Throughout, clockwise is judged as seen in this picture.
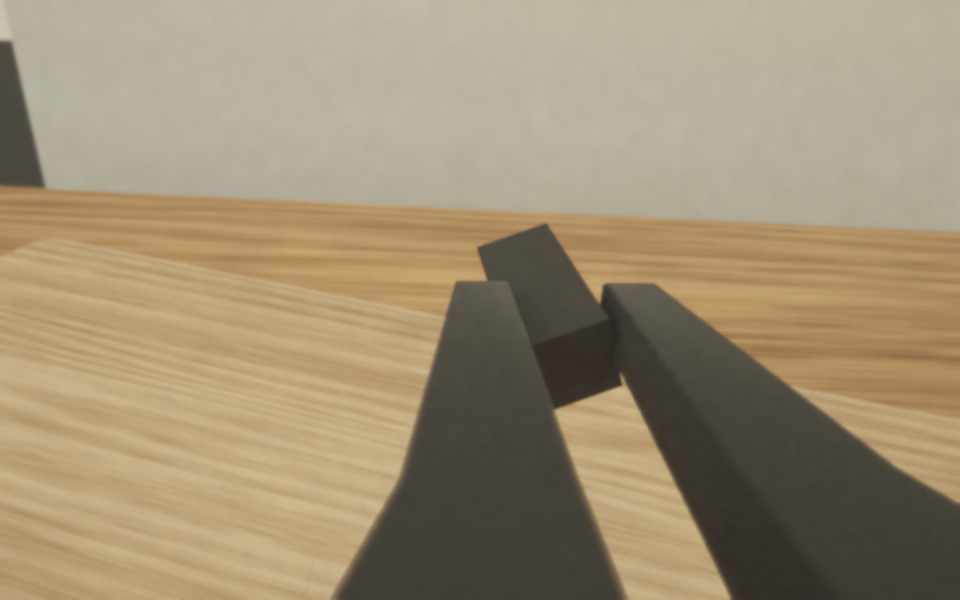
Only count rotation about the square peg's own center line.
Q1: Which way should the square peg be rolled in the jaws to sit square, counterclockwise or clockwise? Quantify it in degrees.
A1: 19° clockwise
